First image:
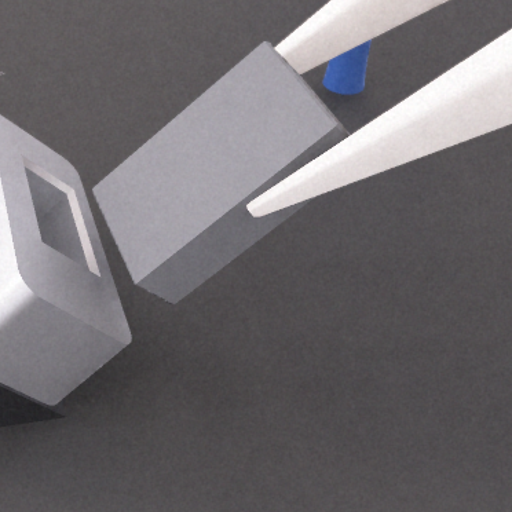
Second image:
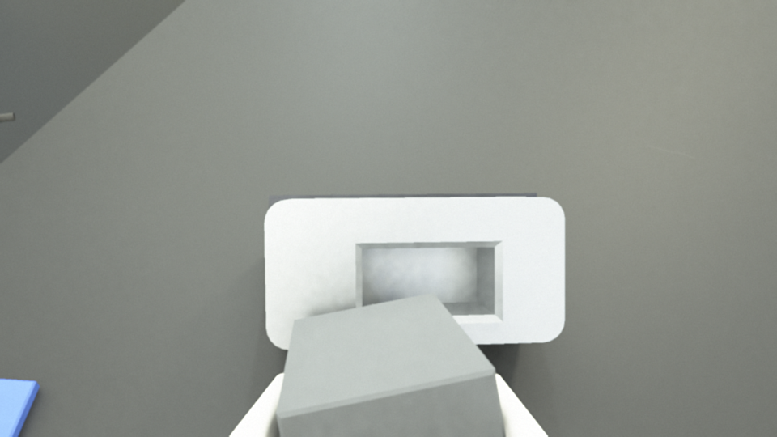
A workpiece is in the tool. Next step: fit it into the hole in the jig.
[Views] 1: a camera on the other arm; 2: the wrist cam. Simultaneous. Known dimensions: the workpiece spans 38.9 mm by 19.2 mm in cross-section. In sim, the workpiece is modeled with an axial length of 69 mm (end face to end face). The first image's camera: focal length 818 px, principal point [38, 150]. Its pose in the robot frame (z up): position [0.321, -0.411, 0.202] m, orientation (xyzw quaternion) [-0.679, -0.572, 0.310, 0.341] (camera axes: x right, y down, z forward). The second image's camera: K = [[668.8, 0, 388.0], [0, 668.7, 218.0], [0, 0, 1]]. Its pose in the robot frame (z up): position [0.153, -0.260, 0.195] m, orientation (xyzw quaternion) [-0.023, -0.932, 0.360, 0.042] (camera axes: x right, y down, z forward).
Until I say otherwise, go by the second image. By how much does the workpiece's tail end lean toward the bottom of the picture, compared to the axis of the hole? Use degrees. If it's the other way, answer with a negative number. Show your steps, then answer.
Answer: Tip at [370, 339]
50 mm back along its center line: [386, 404]
If it were straight, that would be at [387, 392]
The difference has a component of 12.4 px toward the bottom of the picture
At about 4.87 px/mm, that's 12.4 / 4.87 = 2.5 mm
Its tail end leans asin(2.5 / 50) = 3° that way, so its tip points toward the top of the picture
Answer: 3
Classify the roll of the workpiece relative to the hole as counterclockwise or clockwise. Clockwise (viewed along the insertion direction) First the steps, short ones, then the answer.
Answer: Across its tip, its midline runs from [303, 352] to [436, 326]
Matched to the hole, that would run from [302, 341] to [436, 337]
So it's rolled about 10° counterclockwise
Answer: counterclockwise
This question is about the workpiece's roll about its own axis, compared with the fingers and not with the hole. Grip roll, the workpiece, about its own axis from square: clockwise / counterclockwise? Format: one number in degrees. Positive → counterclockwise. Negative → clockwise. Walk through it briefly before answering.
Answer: Across its tip, its midline runs from [303, 352] to [436, 326]
Square in the fingers, that would run from [302, 340] to [436, 337]
So it's rolled about 10° counterclockwise
Answer: 10
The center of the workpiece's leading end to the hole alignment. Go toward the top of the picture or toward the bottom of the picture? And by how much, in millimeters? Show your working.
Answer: Tip at [370, 339], hole at [430, 283]
Gap along the axis ≈ 12.5 mm
Pushed straight in, it lands at [367, 330]
Its miss has a component of 45.9 px toward the bottom of the picture
Scale that way ≈ 3.35 px/mm
Offset = 45.9 / 3.35 = 13.7 mm
Answer: up, 13.7 mm
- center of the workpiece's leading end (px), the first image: [130, 246]
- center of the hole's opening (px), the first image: [59, 213]
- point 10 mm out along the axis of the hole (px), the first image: [80, 192]
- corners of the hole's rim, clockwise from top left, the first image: [26, 161], [70, 190], [95, 270], [46, 240]
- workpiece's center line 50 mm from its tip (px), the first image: [260, 140]
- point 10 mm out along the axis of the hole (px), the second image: [435, 287]
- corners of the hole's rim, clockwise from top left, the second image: [362, 249], [496, 247], [496, 315], [362, 319]
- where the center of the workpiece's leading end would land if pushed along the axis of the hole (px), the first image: [101, 271]
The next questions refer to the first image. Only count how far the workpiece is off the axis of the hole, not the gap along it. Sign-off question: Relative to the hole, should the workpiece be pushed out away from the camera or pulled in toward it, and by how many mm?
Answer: Out away from the camera, 6.7 mm
